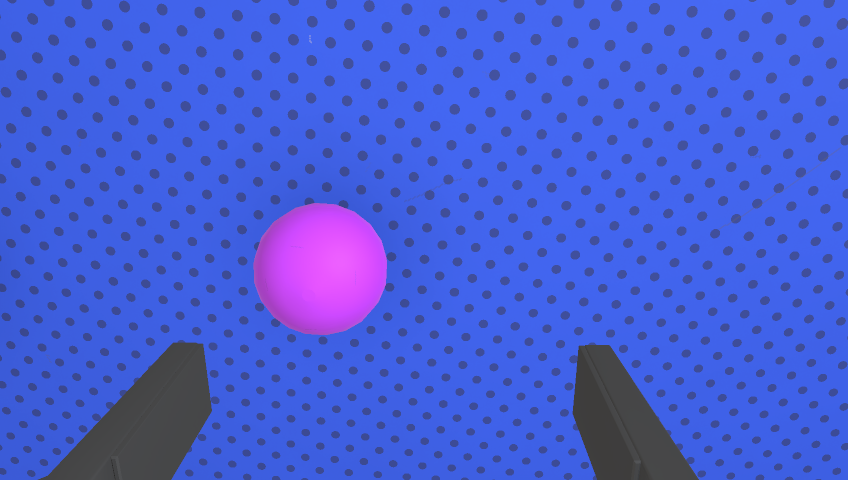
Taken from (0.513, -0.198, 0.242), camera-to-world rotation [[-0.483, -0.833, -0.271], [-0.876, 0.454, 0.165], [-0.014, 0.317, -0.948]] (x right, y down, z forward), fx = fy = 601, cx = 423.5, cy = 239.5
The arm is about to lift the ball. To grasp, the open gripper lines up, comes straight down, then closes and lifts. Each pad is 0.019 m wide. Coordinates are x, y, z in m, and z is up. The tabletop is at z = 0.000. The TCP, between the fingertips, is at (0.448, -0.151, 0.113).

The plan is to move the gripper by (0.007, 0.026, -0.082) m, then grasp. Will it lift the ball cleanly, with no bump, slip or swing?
Yes.

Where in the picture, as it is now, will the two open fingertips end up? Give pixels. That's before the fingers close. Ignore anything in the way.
(216, 276) and (454, 277)
